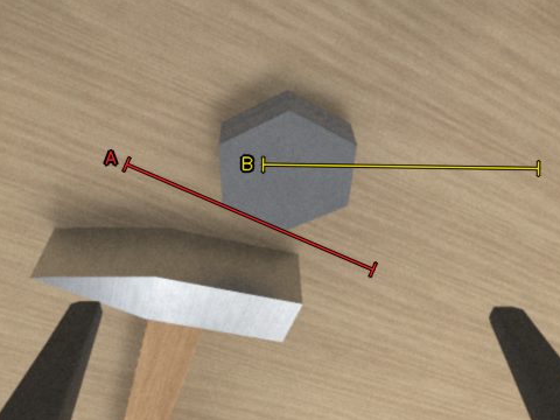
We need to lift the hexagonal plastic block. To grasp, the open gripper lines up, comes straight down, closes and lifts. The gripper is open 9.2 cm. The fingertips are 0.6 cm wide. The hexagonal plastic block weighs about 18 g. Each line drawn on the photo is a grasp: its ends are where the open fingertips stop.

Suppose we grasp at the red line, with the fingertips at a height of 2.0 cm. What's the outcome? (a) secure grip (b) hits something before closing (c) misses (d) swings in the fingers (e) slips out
c
